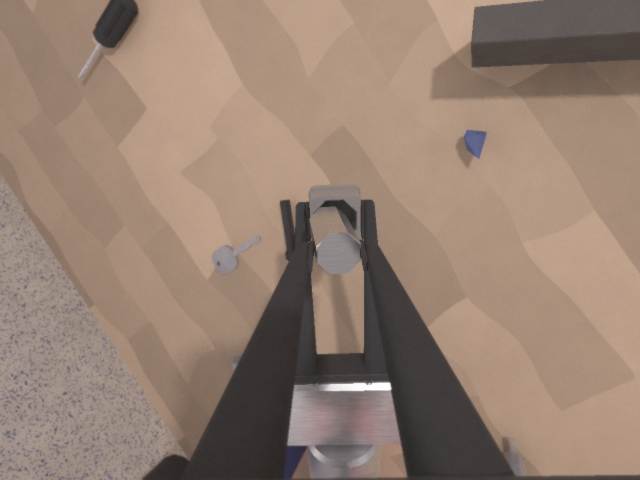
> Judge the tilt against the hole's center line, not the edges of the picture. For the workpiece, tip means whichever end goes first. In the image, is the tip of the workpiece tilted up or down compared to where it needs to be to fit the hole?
up

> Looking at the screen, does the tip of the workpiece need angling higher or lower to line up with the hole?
Lower

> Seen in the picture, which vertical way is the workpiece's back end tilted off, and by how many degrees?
Down, 3°

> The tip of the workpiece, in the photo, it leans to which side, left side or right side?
left

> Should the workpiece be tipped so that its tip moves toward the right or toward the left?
Its tip should move toward the right.

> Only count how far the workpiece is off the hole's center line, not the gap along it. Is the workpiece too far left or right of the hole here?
left

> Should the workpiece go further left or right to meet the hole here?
right

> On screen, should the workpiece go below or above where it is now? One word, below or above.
above

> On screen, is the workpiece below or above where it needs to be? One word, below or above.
below
